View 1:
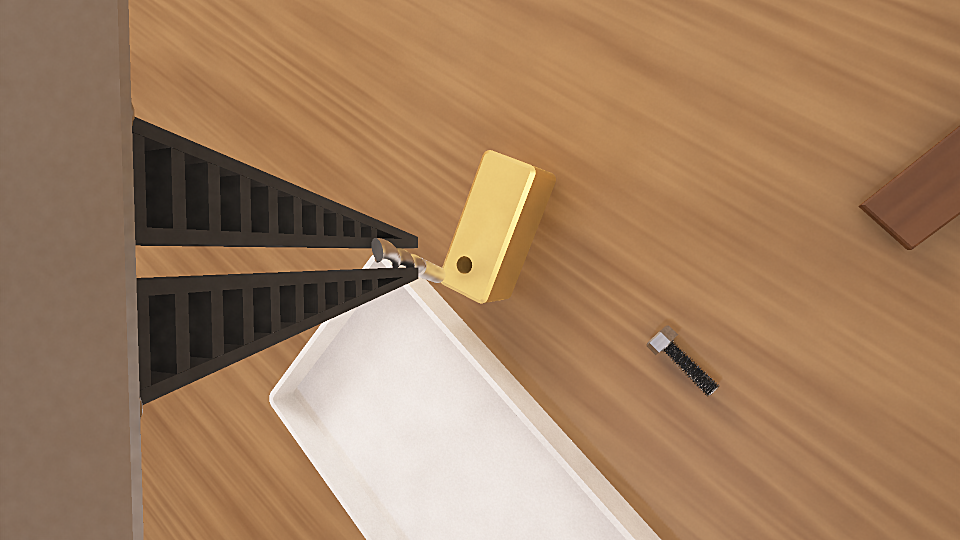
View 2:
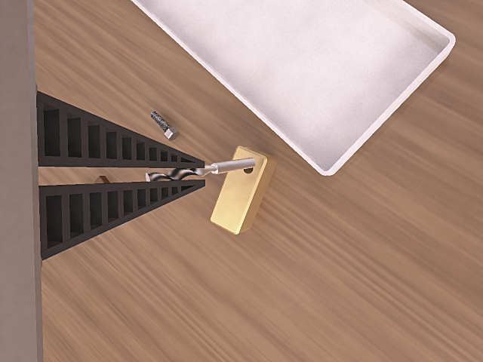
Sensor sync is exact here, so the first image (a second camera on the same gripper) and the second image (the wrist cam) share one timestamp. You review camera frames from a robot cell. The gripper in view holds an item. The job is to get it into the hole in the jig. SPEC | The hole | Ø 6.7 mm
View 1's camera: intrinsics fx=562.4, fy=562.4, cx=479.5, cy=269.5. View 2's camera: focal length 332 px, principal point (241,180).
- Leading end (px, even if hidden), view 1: (437,274)
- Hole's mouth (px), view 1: (464,265)
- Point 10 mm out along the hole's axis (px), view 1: (451,265)
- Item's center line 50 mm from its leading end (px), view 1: (400,259)
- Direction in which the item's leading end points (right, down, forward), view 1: [0.13, 0.09, 0.99]
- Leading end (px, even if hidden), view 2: (252,162)
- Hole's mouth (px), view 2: (248,168)
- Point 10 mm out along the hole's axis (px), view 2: (242,168)
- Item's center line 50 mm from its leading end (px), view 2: (185,173)
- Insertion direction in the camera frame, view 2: [0.38, -0.03, 0.92]
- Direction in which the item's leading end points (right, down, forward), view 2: [0.66, -0.15, 0.74]
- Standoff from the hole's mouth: 9.1 mm
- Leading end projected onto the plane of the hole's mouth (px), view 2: (257,162)
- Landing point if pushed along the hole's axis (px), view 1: (450,274)
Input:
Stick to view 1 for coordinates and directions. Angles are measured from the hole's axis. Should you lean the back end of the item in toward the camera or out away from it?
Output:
away
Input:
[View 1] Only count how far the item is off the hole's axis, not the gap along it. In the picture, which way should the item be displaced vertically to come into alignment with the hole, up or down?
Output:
Up
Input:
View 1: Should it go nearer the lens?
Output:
Yes
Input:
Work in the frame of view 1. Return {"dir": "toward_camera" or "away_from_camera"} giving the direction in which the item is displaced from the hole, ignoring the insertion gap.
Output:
{"dir": "away_from_camera"}
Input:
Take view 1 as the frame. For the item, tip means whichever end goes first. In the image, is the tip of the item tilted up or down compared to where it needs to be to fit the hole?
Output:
down
